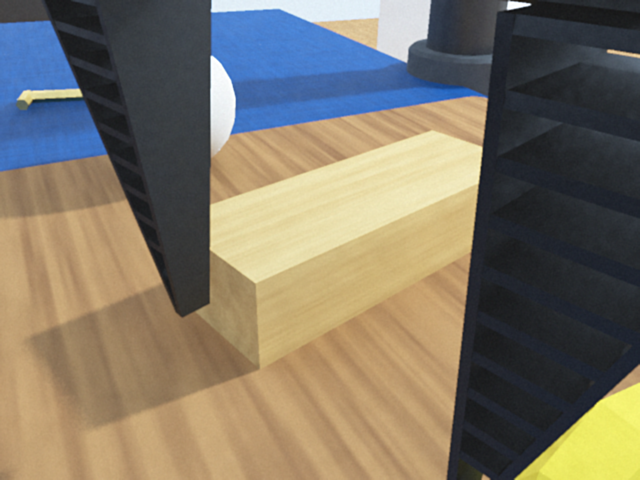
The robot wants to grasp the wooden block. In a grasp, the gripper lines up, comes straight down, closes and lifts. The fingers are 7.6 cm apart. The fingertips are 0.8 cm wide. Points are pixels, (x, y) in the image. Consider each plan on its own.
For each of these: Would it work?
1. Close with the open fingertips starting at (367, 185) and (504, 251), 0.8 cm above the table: Yes.
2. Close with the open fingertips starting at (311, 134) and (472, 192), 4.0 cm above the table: No.
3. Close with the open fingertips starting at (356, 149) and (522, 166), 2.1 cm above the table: No.
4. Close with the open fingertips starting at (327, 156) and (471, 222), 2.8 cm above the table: Yes.
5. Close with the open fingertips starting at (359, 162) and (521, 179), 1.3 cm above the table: No.
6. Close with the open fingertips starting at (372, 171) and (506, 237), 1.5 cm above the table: Yes.
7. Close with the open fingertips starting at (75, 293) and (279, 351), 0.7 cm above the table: No.
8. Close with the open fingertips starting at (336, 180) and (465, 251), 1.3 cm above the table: Yes.
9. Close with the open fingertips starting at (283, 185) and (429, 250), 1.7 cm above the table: Yes.
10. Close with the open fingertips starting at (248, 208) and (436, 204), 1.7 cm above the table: No.
